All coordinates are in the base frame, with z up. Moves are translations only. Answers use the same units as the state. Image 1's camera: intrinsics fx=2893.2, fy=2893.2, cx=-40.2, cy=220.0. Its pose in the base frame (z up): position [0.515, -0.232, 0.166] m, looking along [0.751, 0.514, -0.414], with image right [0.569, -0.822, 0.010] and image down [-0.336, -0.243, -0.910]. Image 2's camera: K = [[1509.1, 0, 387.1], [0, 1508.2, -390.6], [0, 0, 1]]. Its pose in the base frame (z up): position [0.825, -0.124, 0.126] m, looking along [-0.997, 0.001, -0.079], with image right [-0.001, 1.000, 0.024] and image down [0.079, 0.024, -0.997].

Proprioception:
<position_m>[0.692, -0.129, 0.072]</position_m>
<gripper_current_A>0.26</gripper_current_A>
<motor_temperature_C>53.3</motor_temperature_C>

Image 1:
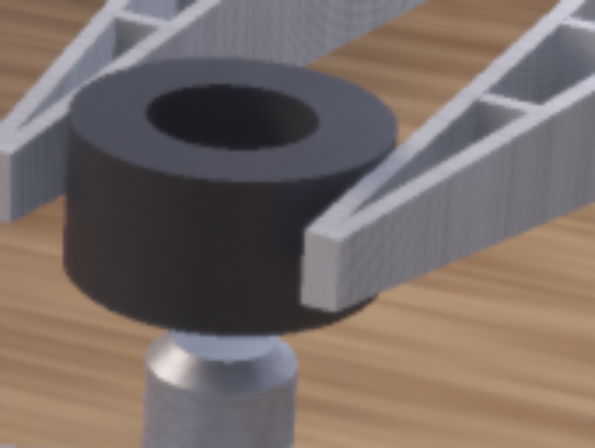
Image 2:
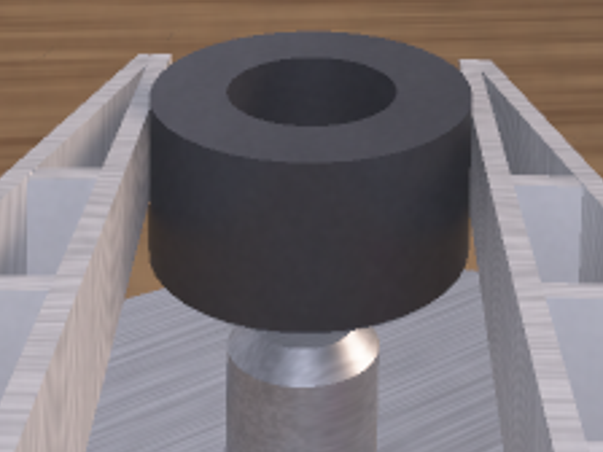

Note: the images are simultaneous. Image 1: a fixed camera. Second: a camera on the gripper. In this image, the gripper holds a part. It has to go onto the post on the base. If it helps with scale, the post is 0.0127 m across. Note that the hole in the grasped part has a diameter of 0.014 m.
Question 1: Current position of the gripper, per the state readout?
[0.692, -0.129, 0.072]
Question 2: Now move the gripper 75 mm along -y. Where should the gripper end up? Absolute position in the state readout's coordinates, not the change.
[0.692, -0.204, 0.072]
